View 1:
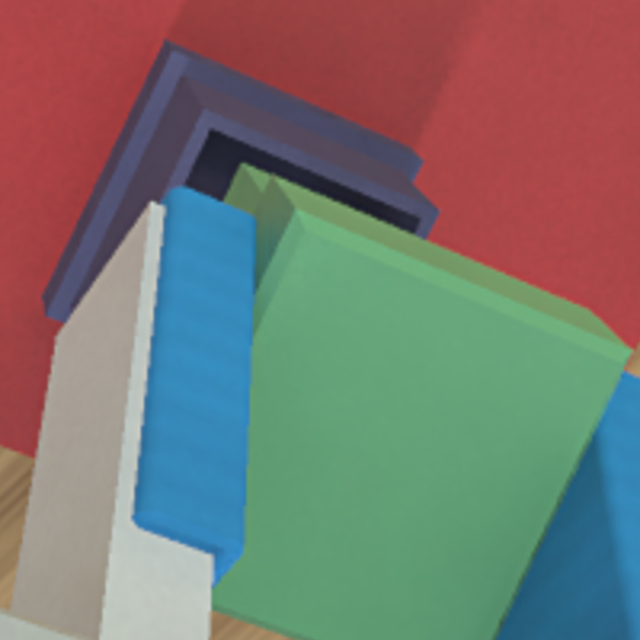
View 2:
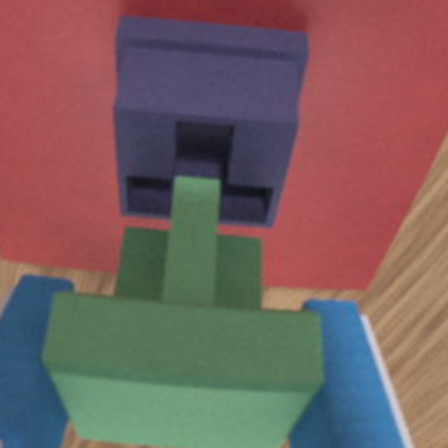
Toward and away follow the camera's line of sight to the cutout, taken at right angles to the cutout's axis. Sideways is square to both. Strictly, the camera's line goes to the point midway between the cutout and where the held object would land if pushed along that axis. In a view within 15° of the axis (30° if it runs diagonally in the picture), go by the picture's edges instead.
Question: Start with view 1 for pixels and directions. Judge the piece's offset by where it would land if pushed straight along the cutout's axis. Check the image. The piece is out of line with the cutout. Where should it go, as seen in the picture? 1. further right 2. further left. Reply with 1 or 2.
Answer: 2
